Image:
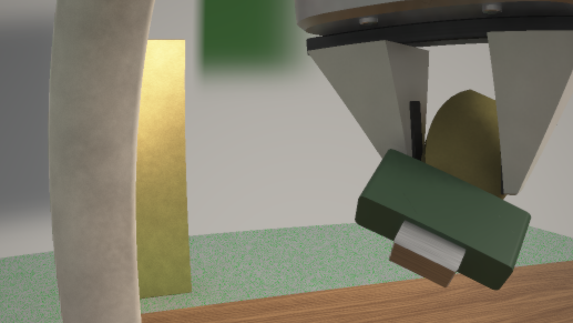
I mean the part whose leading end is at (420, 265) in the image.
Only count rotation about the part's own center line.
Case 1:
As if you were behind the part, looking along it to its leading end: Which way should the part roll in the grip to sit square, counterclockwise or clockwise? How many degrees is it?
clockwise, 27°
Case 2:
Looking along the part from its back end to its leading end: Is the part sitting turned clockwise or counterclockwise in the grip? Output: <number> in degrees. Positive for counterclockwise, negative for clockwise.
27
